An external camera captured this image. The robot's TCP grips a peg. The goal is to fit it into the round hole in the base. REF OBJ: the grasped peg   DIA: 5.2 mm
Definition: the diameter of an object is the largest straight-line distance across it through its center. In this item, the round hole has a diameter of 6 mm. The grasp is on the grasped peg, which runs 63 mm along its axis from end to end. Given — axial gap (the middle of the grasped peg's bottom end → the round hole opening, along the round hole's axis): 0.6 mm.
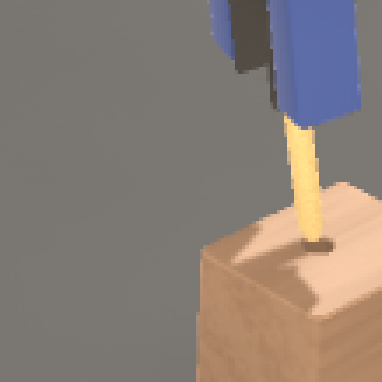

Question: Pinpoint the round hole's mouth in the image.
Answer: (318, 244)
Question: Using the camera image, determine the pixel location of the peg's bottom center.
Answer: (313, 240)
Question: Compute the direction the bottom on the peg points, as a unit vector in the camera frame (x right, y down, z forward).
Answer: [0.11, 0.96, 0.26]
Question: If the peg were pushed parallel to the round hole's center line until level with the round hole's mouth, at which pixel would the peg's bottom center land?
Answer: (313, 243)
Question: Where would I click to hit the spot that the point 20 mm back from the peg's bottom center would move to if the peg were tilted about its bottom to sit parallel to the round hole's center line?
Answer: (318, 152)
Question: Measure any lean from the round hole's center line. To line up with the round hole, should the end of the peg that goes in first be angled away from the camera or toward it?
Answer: away
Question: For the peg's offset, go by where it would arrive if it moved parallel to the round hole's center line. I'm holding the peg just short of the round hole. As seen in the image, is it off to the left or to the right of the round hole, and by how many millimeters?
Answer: To the left, 1.1 mm
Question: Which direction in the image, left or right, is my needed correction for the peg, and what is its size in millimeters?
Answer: Right, 1.1 mm
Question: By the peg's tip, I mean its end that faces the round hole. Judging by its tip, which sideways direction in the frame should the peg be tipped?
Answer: Left
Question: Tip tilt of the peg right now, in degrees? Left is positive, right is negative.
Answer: -11°
